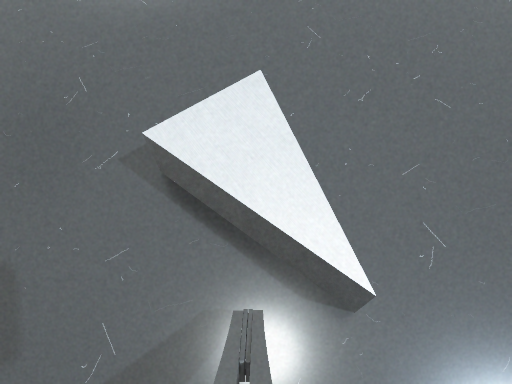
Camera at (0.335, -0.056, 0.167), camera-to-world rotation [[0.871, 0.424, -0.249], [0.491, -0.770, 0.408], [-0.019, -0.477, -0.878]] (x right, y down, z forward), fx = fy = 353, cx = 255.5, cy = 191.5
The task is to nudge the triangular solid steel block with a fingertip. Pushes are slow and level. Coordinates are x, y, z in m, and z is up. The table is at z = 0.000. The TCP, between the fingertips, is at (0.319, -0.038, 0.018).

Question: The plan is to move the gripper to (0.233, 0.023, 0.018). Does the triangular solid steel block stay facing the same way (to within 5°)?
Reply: No.

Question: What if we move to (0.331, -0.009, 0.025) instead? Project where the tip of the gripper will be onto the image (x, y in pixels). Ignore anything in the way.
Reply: (310, 263)

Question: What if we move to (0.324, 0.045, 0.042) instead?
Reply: (353, 138)

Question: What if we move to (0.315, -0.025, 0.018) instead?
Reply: (257, 283)

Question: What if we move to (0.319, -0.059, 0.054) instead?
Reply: (208, 361)

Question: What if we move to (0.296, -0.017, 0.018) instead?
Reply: (228, 246)
